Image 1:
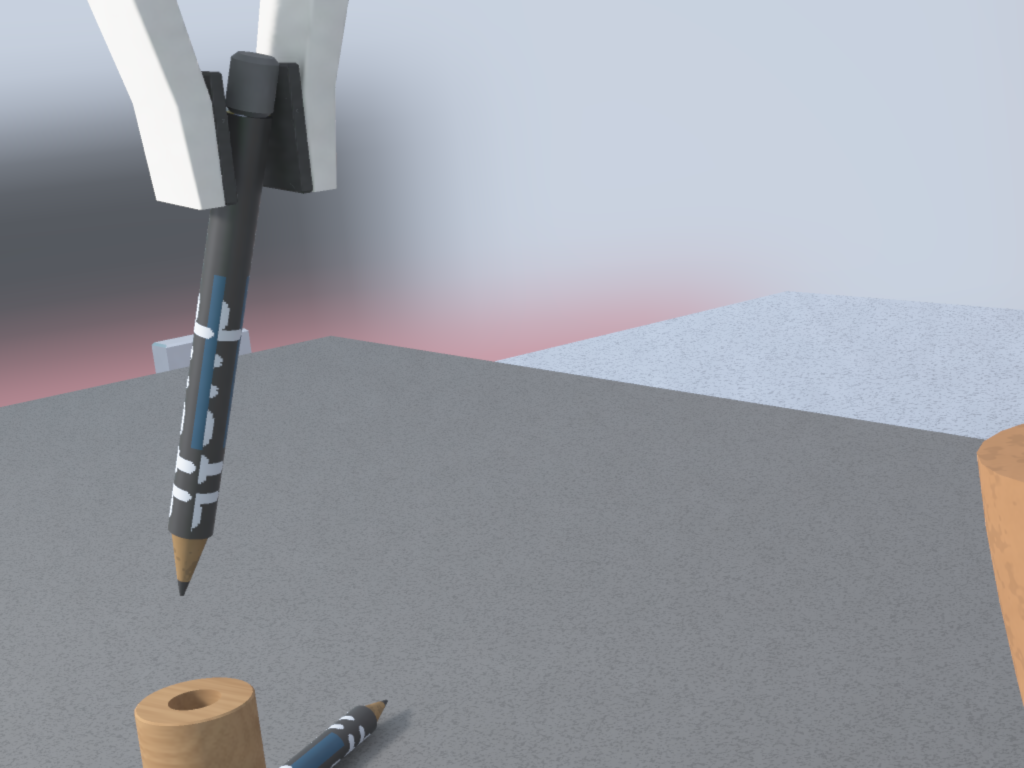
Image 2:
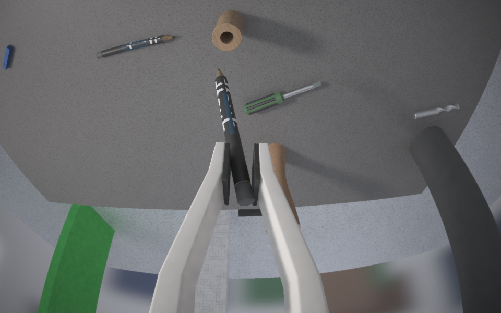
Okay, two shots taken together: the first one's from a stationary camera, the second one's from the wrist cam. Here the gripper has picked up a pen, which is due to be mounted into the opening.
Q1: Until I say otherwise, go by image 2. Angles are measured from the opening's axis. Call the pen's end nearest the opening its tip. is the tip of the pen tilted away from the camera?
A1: no

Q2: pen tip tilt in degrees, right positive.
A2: -14

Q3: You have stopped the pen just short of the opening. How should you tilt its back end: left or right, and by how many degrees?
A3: Left, 14°

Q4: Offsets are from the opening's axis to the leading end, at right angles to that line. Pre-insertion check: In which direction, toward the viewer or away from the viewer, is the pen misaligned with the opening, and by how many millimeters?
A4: Away from the viewer, 16.7 mm
